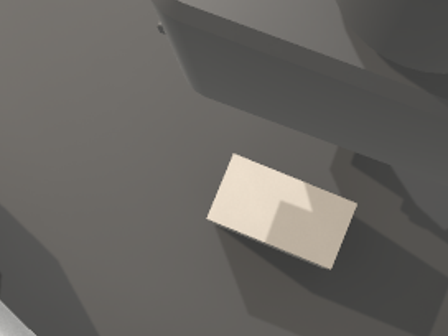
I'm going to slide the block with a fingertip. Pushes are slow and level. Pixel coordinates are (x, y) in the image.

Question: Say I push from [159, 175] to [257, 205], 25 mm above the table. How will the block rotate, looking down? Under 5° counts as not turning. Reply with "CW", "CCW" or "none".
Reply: none

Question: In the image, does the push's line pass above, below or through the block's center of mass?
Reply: Through it

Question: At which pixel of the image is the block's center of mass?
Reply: [281, 214]

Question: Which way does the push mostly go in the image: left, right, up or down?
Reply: right
